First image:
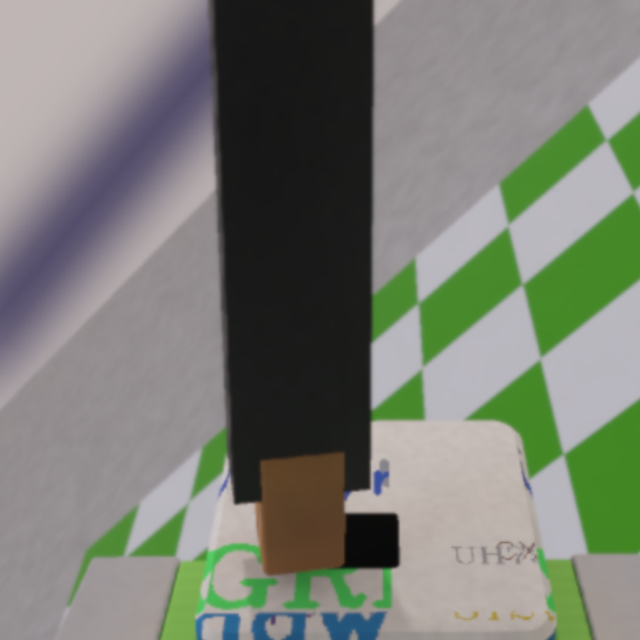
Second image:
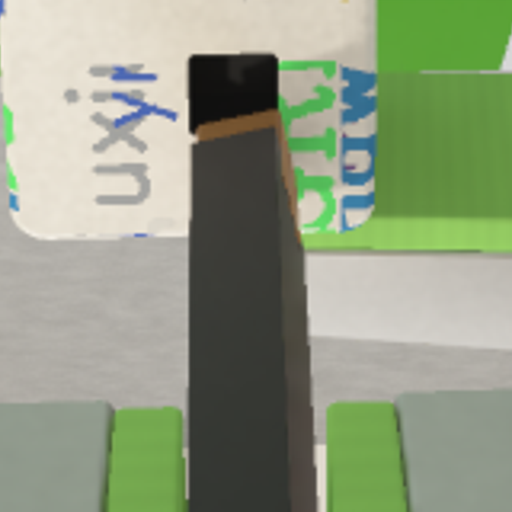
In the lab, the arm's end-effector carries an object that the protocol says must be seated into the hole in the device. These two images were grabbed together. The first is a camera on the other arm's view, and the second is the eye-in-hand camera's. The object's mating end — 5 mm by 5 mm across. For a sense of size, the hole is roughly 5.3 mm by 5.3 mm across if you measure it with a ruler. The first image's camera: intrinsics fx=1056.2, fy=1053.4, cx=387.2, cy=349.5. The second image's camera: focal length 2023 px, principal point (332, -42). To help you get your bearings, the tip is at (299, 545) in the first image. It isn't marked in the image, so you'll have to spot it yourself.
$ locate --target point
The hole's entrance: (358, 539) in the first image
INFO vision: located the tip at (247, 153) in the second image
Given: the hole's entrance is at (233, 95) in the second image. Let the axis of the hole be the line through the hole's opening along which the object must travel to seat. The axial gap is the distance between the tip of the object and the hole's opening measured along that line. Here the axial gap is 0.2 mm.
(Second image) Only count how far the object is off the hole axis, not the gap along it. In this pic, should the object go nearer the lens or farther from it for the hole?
Nearer

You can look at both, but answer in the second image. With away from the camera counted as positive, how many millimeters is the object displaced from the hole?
3.7 mm

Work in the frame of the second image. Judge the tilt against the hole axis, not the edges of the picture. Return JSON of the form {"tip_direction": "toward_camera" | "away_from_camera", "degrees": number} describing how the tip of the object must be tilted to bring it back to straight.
{"tip_direction": "toward_camera", "degrees": 2}

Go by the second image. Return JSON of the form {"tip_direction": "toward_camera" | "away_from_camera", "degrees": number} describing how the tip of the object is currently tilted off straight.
{"tip_direction": "away_from_camera", "degrees": 2}

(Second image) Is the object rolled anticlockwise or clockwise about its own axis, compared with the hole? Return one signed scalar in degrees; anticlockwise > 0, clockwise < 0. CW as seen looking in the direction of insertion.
11
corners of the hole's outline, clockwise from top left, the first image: (318, 512), (398, 512), (400, 568), (314, 569)
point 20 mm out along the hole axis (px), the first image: (353, 259)
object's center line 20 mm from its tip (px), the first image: (293, 262)
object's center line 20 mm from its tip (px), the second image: (251, 325)
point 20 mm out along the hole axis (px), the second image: (233, 267)
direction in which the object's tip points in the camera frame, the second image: [-0.05, -0.33, 0.94]
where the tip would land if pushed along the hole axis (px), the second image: (247, 151)
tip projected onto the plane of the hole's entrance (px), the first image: (299, 548)

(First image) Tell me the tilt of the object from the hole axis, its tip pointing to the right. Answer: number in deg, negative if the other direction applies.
-2

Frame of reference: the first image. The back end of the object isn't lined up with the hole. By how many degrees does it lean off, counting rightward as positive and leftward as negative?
+2°
